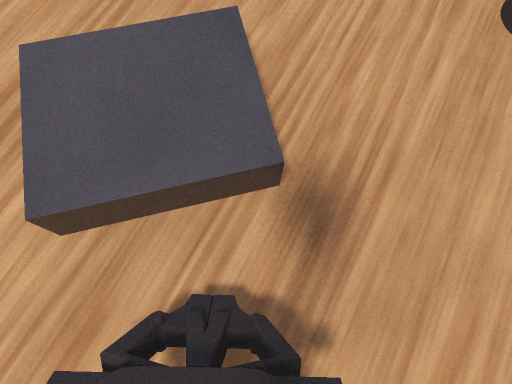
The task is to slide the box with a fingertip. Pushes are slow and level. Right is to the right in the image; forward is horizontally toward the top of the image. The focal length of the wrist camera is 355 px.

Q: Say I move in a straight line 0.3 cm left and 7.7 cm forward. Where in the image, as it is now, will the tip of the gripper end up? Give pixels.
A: [212, 154]

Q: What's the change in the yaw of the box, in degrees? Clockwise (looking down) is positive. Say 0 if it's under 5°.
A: -10

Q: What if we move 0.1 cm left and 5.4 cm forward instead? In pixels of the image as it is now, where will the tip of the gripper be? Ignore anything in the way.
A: [215, 194]

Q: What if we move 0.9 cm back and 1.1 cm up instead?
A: [209, 324]
